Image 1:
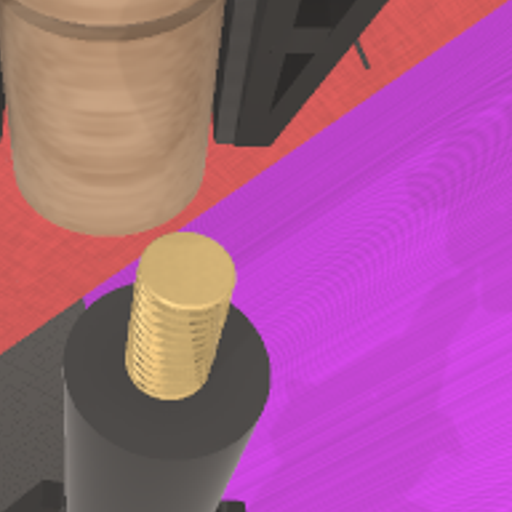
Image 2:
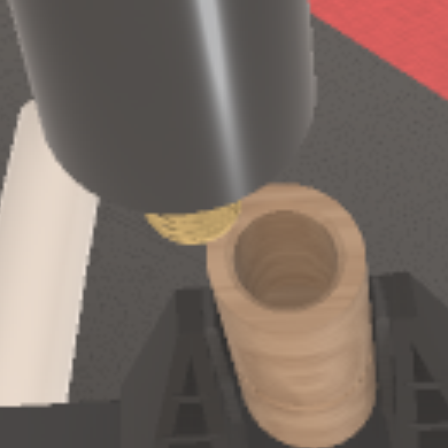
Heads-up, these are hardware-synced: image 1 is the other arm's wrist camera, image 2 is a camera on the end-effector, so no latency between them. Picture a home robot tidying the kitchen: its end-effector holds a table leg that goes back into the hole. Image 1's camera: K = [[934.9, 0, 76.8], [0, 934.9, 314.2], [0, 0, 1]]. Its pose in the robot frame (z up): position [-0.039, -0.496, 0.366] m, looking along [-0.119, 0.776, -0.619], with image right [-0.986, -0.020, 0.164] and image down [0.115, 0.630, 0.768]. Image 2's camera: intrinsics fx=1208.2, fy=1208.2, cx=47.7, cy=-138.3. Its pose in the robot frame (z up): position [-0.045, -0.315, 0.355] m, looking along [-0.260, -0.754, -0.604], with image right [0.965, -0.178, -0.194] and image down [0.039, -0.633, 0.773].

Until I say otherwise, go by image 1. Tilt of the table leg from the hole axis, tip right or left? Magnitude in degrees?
right, 3°
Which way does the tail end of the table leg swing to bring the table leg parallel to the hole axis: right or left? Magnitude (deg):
right, 3°
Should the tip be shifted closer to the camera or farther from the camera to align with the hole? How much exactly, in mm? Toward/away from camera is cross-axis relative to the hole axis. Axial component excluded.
farther, 0.2 mm
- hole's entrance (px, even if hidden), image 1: (108, 162)
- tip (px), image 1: (187, 268)
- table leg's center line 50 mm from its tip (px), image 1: (143, 474)
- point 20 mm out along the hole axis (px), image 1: (108, 295)
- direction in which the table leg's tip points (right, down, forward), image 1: [0.03, -0.55, -0.83]
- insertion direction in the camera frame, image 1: [-0.03, -0.56, -0.83]
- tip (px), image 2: (192, 200)
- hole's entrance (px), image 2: (284, 254)
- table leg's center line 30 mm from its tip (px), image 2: (161, 10)
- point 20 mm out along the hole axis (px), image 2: (266, 155)
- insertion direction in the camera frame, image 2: [0.22, 0.69, 0.69]
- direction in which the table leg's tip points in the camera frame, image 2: [0.17, 0.71, 0.69]
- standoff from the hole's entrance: 14.2 mm
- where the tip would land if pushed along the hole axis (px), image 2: (211, 266)
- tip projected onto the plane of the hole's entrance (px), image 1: (199, 168)
